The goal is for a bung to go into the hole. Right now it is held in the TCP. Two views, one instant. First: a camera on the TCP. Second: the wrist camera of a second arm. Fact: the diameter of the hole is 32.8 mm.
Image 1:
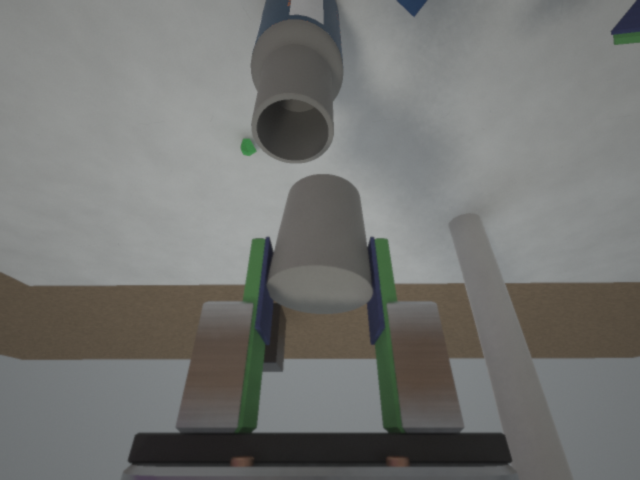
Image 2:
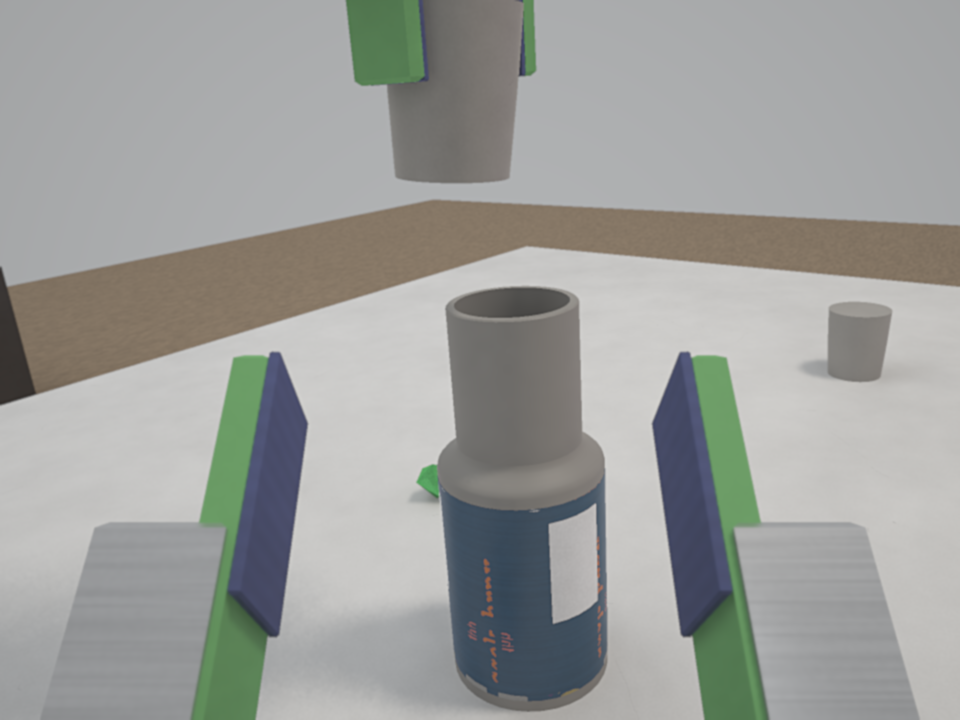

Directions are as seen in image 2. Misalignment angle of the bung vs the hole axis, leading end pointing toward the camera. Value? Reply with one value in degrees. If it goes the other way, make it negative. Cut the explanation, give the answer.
0
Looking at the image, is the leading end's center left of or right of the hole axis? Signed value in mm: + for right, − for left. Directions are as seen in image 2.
-13.7
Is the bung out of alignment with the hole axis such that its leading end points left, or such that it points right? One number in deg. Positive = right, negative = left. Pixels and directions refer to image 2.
-4
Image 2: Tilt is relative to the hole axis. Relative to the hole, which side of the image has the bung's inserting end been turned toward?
Left
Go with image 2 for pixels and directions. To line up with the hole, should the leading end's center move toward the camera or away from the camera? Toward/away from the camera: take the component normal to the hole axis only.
Away
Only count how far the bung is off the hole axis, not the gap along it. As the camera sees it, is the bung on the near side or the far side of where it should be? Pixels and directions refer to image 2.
the near side
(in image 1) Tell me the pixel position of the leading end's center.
(323, 201)
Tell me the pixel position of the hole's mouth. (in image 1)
(292, 133)
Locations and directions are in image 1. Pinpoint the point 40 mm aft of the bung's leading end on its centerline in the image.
(319, 290)
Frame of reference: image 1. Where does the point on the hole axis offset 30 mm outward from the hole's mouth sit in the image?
(289, 180)
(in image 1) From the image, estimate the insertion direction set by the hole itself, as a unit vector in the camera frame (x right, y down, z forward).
[0.00, -0.84, 0.54]
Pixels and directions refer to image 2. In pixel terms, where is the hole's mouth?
(511, 301)
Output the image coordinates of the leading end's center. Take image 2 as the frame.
(452, 176)
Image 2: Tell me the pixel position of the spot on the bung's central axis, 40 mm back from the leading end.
(452, 7)
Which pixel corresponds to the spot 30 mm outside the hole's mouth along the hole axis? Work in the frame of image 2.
(505, 193)
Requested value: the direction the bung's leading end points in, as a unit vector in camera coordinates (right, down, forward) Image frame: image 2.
[-0.01, 0.94, 0.33]
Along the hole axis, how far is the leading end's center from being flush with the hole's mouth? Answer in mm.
36.0 mm
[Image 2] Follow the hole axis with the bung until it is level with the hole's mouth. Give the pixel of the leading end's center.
(462, 310)
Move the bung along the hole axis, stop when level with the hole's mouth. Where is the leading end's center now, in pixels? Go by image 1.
(323, 143)
